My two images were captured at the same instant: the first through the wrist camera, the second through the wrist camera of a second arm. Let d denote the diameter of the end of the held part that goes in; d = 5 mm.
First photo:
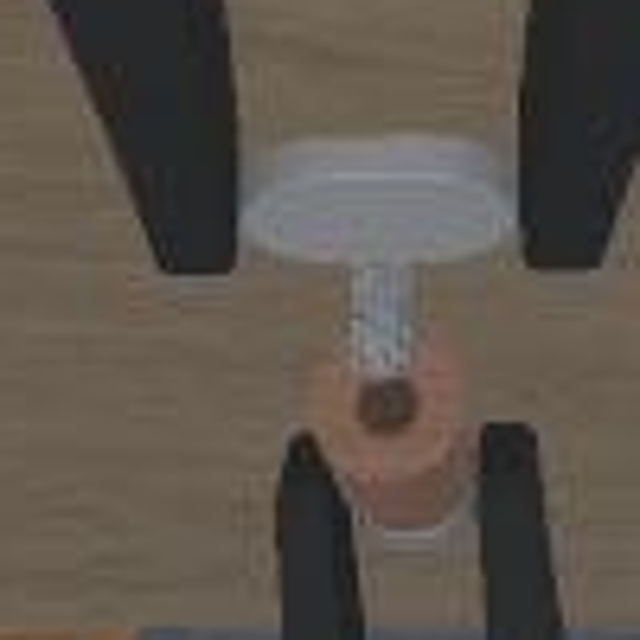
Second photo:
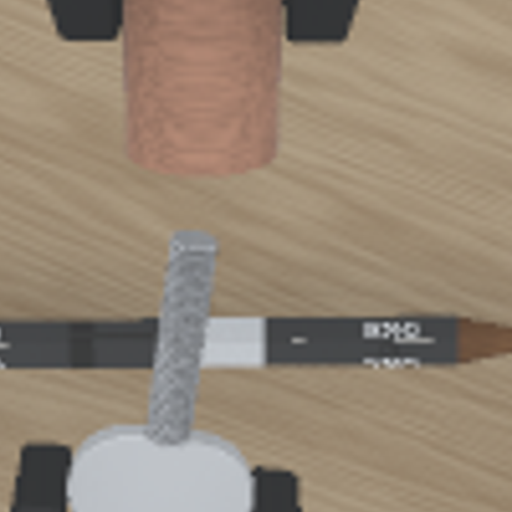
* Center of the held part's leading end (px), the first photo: (380, 354)
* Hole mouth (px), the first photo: (386, 405)
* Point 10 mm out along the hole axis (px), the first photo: (373, 366)
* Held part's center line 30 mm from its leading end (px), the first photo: (378, 200)
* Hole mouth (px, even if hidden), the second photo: (201, 150)
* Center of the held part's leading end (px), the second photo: (194, 239)
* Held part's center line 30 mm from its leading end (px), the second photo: (160, 493)
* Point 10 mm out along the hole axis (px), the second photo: (200, 247)
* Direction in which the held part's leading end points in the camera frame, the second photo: [0.13, -0.86, -0.50]
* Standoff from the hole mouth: 10 mm
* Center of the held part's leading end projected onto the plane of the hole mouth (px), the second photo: (195, 146)
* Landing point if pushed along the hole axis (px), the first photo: (393, 392)

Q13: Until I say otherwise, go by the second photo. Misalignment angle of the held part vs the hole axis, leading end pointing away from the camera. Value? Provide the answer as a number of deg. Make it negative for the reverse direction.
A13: 0

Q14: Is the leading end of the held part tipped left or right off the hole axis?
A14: Right

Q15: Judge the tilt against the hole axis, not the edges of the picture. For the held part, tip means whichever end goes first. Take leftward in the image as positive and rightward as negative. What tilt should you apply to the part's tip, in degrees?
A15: 7°

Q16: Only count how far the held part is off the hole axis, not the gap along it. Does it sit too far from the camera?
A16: Yes.

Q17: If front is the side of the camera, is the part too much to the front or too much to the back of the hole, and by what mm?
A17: Too much to the back, 1 mm.
